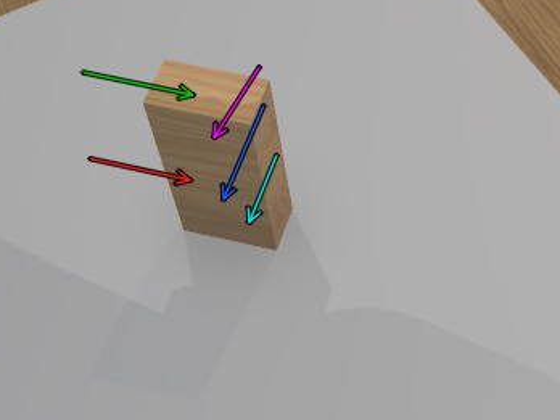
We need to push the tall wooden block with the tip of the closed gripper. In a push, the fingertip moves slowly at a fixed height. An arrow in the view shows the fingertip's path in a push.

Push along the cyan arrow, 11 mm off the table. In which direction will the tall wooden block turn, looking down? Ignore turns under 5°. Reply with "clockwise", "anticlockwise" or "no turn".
clockwise
